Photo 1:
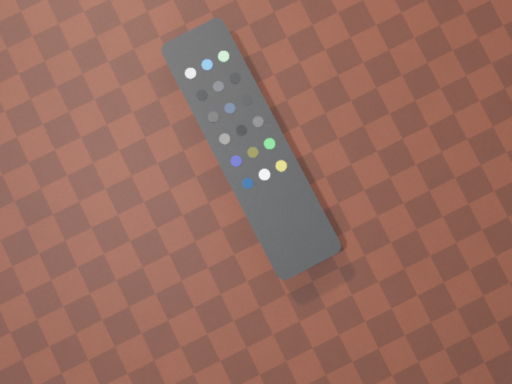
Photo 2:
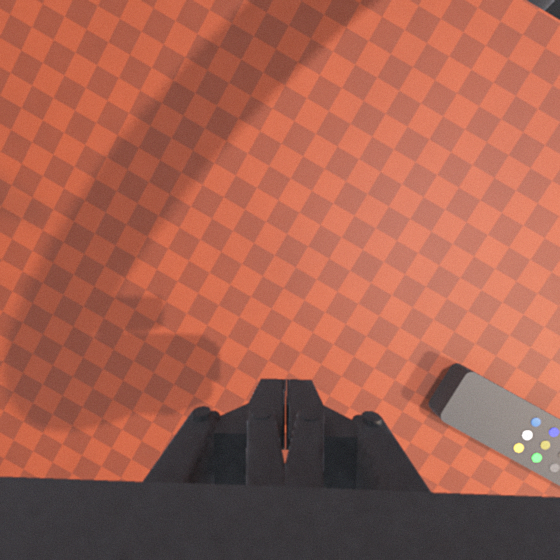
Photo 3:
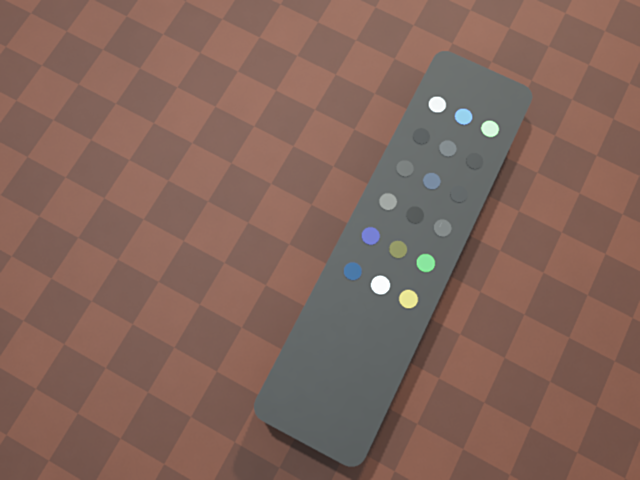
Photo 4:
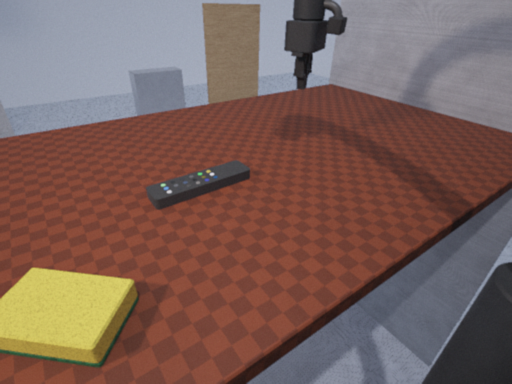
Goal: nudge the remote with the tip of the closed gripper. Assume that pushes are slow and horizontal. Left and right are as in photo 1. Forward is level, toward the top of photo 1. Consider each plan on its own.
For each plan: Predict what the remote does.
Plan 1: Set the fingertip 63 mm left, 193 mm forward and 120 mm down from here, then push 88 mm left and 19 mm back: It slides, and turns clockwise by about 40° (seen from above).
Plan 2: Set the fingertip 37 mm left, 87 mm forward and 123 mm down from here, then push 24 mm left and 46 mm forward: It slides along with almost no turn.
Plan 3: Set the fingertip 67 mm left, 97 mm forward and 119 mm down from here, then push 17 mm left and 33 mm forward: It slides along with almost no turn.
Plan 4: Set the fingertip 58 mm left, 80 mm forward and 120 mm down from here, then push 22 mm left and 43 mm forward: It slides along with almost no turn.
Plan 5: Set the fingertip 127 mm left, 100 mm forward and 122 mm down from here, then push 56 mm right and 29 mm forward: It slides, and turns counterclockwise by about 20° (seen from above).
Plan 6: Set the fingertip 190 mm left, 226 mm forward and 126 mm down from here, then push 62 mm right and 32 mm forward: It slides, and turns clockwise by about 30° (seen from above).
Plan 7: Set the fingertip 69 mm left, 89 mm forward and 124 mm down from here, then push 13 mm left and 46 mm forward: It slides along with almost no turn.
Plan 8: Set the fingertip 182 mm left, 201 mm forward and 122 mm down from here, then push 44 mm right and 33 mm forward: It slides, and turns clockwise by about 20° (seen from above).
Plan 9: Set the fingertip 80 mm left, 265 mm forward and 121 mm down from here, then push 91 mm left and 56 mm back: It slides, and turns counterclockwise by about 40° (seen from above).
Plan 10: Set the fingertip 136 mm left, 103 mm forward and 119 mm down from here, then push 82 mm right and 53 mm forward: It slides, and turns counterclockwise by about 35° (seen from above).
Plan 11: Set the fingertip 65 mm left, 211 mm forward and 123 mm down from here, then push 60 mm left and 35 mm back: It slides, and turns clockwise by about 20° (seen from above).
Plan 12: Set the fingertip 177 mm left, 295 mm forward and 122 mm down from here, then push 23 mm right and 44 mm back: It slides along with almost no turn.
